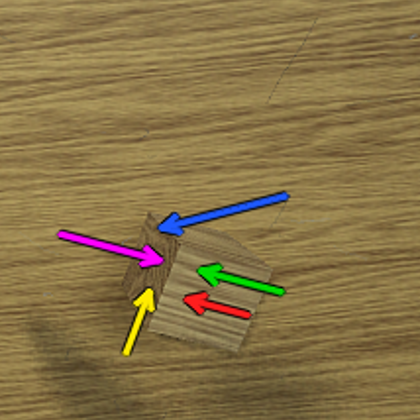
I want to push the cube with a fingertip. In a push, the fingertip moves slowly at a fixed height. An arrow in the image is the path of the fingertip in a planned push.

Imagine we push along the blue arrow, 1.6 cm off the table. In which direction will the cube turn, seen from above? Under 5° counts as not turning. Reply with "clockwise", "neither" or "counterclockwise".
counterclockwise
